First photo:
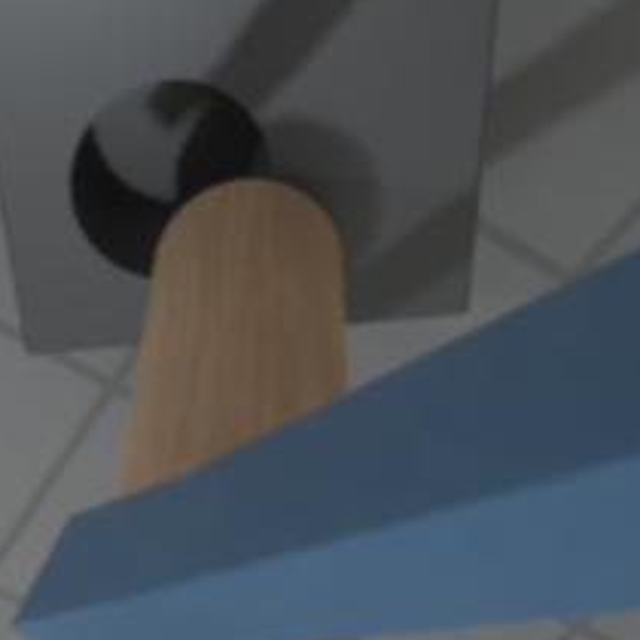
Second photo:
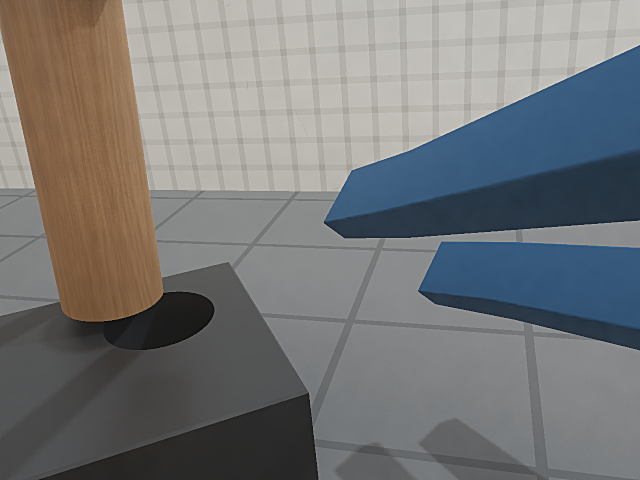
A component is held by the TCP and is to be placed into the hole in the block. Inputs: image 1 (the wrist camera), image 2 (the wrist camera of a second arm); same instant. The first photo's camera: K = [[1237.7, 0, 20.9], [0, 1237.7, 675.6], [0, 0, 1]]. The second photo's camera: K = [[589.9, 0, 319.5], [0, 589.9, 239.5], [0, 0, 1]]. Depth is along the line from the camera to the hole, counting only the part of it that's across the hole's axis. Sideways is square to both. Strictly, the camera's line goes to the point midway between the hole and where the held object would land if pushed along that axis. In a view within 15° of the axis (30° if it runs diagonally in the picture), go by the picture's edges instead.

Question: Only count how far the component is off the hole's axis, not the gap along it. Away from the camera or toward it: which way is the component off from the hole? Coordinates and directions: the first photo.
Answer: away

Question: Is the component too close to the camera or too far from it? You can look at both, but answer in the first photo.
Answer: Too far
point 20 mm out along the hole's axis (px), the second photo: (143, 246)
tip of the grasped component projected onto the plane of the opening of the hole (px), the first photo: (246, 260)
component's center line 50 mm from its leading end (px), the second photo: (78, 103)
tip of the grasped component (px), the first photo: (247, 270)

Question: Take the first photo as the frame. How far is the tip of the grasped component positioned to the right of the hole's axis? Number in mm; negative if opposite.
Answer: +10

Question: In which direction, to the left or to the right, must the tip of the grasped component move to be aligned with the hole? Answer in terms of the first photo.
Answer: left
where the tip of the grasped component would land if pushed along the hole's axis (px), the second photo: (116, 307)
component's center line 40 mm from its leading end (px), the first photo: (237, 431)

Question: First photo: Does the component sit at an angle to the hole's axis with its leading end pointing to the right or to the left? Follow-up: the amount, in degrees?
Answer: right, 4 degrees

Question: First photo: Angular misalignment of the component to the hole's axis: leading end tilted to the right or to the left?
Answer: right
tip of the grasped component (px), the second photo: (113, 296)
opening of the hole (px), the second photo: (159, 318)
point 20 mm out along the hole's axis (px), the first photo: (168, 250)
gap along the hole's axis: 3 mm
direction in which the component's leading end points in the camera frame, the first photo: [0.16, -0.70, 0.70]

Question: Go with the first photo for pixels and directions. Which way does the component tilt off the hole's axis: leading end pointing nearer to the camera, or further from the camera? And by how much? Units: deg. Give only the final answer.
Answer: 0 degrees
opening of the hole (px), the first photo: (169, 185)
